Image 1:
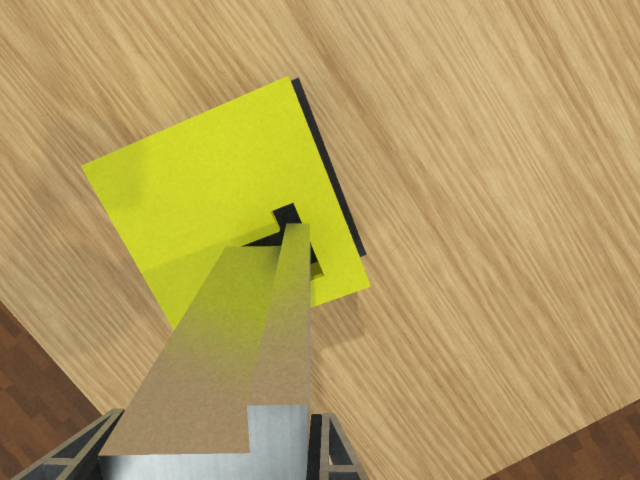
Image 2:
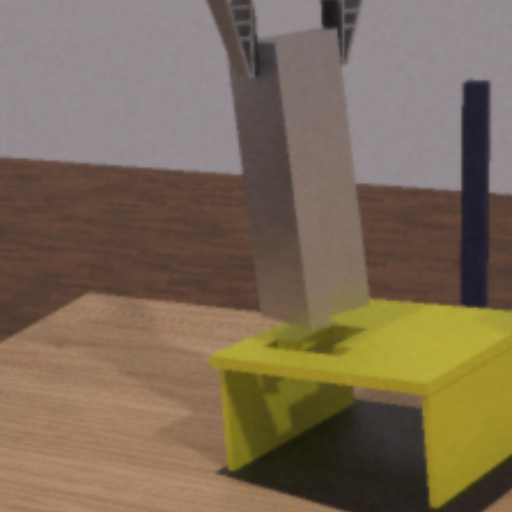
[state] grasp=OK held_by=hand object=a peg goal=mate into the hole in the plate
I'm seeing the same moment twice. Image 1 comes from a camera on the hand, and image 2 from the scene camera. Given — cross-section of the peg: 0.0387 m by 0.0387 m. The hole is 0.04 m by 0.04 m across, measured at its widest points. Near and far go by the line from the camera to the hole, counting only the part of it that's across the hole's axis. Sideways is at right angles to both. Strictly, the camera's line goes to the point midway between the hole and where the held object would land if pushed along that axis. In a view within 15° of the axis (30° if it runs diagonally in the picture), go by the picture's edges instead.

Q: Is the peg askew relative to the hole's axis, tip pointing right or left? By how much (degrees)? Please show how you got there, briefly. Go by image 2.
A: Tip at (322, 312)
50 mm back along its center line: (308, 199)
If it were straight, that would be at (312, 198)
The difference has a component of 4.2 px left
At about 2.34 px/mm, that's 4.2 / 2.34 = 1.8 mm
Its tail end leans asin(1.8 / 50) = 2° that way, so its tip points right
So: 2 deg right
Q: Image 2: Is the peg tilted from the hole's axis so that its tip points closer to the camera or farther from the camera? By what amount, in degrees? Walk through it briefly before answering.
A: If it were straight, the peg would be seen about 75° from end-on
It's seen about 75° from end-on
Its tail end leans 75 - 75 = 0°
So: 0 deg
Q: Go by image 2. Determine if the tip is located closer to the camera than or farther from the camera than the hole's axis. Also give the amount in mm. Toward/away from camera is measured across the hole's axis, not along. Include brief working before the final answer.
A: Image 2: tip at (322, 312), hole at (325, 338)
Image 1: tip at (268, 263), hole at (271, 254)
Let g be the gap along the axis, d the offset away from image 2's camera, and s the offset to the right in image 2
s ≈ -0.5 mm
In image 2 it looks 11.4 mm out along the axis: 0.96 g + 0.27 d = 11.4
In image 1 it looks 4.6 mm out along the axis: 0.35 g + 0.92 d - 0.19 s = 4.6
Solving: g = 11.8 mm, d = 0.4 mm
So: 0.4 mm farther
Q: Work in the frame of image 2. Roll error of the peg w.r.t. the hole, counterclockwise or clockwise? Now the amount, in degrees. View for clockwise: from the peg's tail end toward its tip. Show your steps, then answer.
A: Across its tip, its midline runs from (285, 323) to (358, 301)
Matched to the hole, that would run from (297, 325) to (346, 299)
So it's rolled about 22° clockwise
So: 22 deg clockwise
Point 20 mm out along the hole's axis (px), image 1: (265, 269)
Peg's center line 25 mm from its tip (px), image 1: (262, 285)
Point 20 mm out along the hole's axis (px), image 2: (321, 293)
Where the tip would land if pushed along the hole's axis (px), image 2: (324, 338)
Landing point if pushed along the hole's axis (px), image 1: (272, 255)
